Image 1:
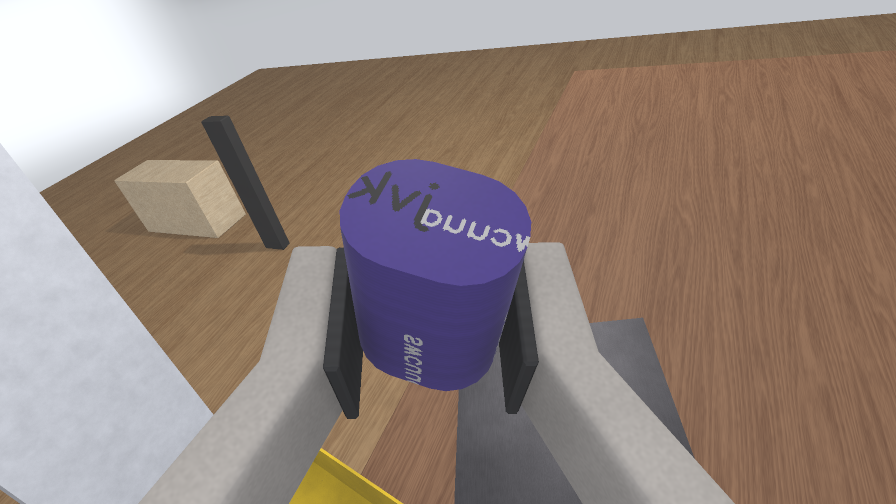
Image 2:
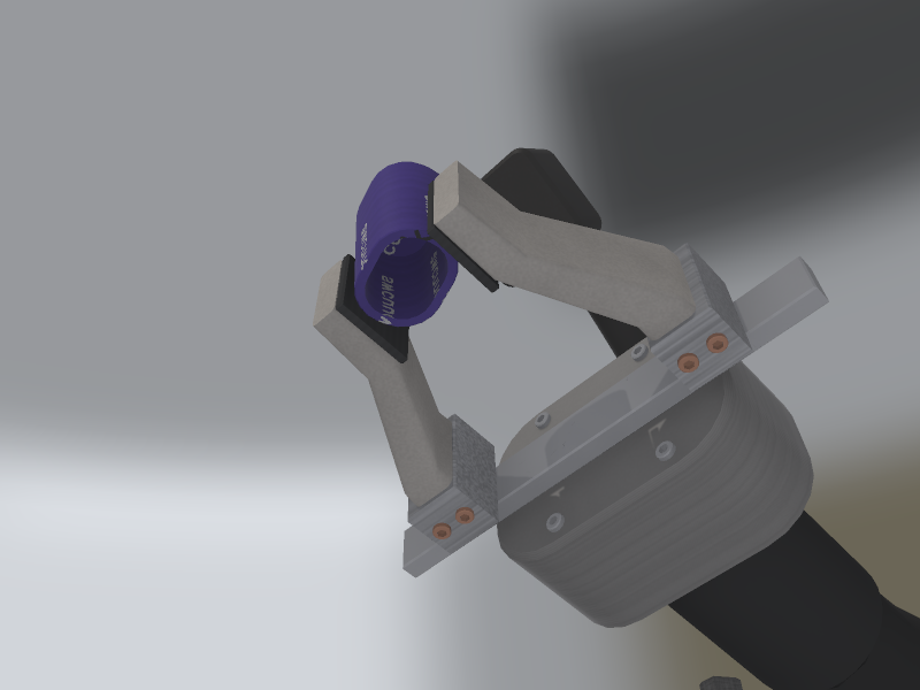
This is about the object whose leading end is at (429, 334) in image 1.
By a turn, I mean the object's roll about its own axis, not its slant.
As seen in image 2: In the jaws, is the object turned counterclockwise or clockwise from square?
Counterclockwise
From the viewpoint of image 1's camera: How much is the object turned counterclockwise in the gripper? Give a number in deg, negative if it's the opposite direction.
-20
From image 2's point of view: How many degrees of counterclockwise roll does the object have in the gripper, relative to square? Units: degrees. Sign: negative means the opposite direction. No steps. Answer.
20
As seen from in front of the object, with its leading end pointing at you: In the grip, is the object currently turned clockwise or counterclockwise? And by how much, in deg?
Counterclockwise, 20 deg
